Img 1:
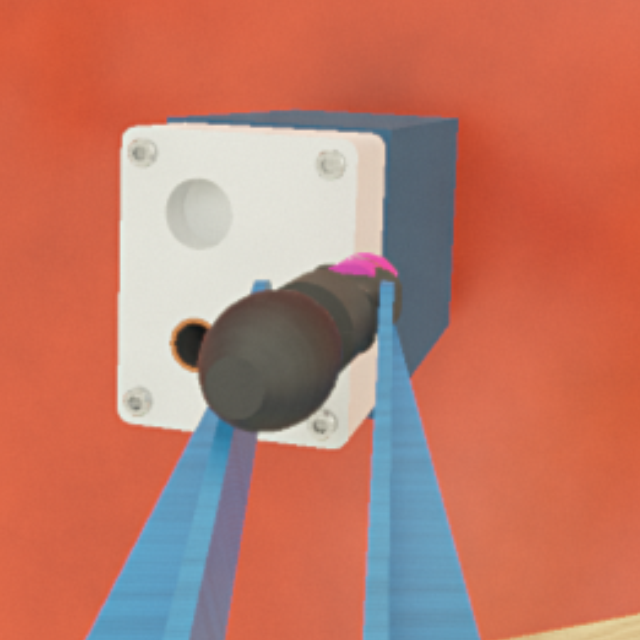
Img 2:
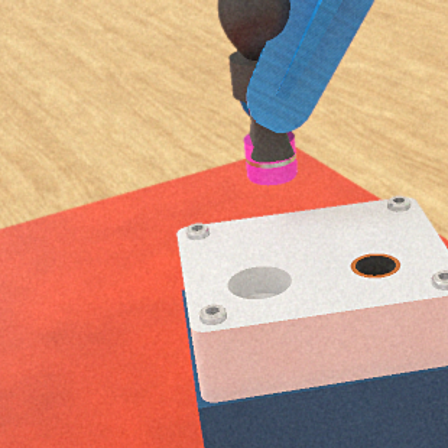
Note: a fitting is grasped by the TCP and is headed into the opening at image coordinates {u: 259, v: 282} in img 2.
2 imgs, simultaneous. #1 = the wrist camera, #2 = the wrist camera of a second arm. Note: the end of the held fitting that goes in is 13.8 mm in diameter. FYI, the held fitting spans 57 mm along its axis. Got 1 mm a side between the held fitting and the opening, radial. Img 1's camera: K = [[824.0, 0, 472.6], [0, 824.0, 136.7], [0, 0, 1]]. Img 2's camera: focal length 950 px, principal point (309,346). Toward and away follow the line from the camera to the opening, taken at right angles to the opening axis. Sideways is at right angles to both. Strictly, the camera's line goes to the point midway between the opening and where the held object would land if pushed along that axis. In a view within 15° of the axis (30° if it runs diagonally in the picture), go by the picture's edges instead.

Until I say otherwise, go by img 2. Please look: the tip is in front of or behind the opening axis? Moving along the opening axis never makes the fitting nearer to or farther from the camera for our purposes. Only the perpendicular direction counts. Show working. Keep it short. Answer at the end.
Img 2: tip at (272,175), opening at (259,282)
Img 1: tip at (366,286), opening at (198,214)
Let g be the gap along the axis, d the offset away from img 2's camera, and s the offset to the right in img 2
s ≈ 6.0 mm
In img 2 it looks 28.8 mm out along the axis: 0.87 g + 0.5 d - 0.01 s = 28.8
In img 1 it looks -26.3 mm out along the axis: 0.5 g - 0.79 d + 0.36 s = -26.3
Solving: g = 9.1 mm, d = 41.8 mm
Answer: Behind
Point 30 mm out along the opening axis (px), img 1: (114,238)
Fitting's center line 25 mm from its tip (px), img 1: (321,321)
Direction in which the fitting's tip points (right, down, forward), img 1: [0.18, -0.06, 0.98]
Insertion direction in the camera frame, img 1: [0.18, -0.06, 0.98]
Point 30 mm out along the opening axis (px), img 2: (247,167)
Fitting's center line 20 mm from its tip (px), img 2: (266,104)
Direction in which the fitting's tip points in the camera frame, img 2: [0.06, 0.82, 0.56]
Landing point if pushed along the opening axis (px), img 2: (275,205)
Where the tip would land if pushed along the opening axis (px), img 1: (380,276)
